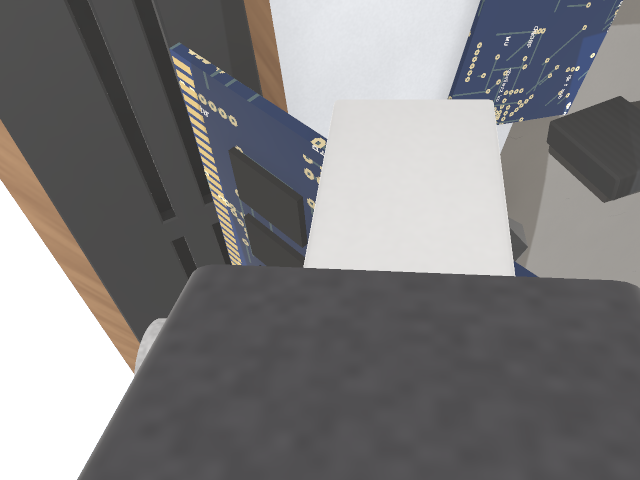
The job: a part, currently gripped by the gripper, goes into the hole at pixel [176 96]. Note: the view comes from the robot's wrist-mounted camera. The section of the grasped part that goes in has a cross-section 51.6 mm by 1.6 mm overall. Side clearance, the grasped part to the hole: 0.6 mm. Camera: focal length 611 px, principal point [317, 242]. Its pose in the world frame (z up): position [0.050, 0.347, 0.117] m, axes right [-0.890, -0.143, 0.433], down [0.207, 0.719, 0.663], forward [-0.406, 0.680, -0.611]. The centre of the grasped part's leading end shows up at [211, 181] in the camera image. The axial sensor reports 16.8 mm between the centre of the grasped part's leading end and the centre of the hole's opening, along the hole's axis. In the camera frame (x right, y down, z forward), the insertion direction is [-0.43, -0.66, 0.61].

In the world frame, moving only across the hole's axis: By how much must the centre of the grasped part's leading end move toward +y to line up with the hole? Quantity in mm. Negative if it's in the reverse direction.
-6

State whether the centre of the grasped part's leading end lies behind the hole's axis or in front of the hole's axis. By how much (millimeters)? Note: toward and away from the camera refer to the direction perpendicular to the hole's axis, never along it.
behind, 5 mm

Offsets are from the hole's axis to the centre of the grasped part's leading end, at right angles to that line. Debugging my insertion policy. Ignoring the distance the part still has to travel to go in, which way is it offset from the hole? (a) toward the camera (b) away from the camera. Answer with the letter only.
b

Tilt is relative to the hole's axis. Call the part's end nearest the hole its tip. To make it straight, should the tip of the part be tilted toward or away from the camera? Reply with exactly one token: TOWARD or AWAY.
AWAY

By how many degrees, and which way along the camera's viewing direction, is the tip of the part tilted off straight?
8.0° toward the camera

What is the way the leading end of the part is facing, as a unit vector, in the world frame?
[0.34, 0.01, -0.94]

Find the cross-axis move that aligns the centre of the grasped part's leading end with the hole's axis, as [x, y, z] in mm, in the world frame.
[0.7, -5.6, 0.0]

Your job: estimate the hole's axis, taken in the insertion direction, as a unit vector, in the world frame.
[0.00, 0.00, -1.00]

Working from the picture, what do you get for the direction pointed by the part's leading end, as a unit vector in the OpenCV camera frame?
[-0.71, -0.54, 0.44]

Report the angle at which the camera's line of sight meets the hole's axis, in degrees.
34.5°

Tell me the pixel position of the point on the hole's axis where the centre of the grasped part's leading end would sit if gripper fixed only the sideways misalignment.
[208, 153]

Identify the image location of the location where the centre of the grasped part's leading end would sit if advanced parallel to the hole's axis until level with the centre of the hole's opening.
[180, 124]
